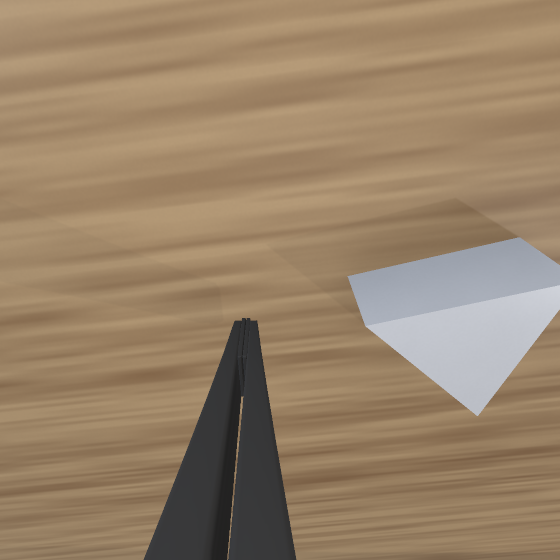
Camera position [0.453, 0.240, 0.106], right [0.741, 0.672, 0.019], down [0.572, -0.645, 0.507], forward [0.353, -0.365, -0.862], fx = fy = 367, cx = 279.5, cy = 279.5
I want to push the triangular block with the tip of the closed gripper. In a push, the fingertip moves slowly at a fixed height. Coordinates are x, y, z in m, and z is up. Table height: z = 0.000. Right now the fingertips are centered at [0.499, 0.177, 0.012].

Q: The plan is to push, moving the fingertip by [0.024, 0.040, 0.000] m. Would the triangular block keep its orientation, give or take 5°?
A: No

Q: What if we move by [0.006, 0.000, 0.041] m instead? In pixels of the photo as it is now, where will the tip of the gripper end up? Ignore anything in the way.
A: [256, 459]

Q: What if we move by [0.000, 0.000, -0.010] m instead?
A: [249, 318]

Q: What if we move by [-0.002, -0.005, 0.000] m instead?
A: [233, 342]
